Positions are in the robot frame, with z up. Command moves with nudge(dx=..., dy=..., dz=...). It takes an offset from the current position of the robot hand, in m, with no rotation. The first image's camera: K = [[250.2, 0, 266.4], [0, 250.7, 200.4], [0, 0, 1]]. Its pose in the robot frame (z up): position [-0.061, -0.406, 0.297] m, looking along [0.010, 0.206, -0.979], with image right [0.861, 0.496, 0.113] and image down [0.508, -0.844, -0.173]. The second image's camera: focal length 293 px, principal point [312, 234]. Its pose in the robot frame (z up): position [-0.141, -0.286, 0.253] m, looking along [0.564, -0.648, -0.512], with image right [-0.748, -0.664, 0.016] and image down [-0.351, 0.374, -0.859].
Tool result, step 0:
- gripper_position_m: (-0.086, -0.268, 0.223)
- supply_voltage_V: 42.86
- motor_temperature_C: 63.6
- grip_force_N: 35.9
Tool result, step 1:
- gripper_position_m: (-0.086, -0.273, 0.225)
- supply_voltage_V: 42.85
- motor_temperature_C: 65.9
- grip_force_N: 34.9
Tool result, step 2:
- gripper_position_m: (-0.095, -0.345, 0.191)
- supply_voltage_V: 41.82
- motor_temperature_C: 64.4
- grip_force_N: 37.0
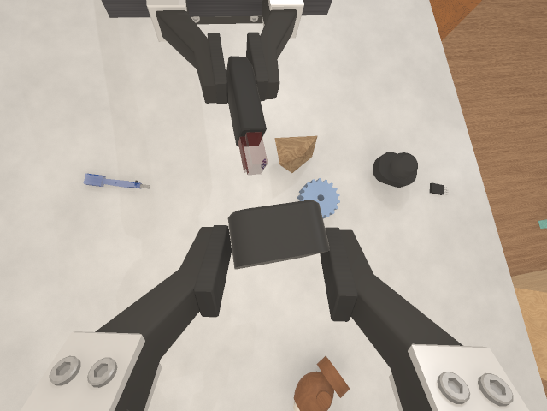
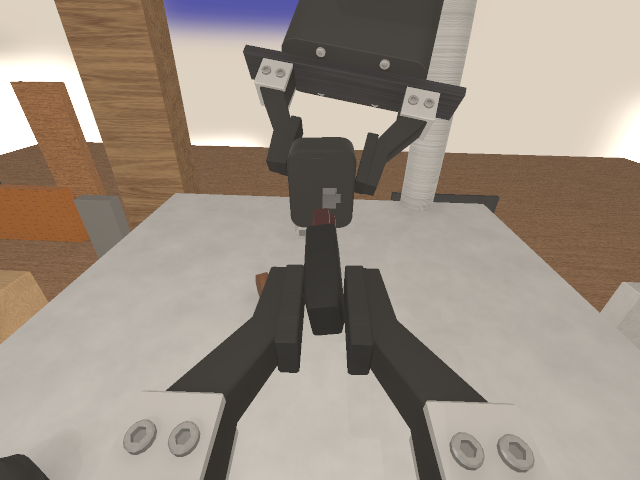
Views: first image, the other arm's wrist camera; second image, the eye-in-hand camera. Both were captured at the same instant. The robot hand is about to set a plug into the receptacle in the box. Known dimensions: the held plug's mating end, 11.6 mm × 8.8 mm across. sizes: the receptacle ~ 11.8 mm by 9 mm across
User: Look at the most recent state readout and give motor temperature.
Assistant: 64.4 C

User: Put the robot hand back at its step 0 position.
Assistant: nudge(dx=0.009, dy=0.077, dz=0.032)
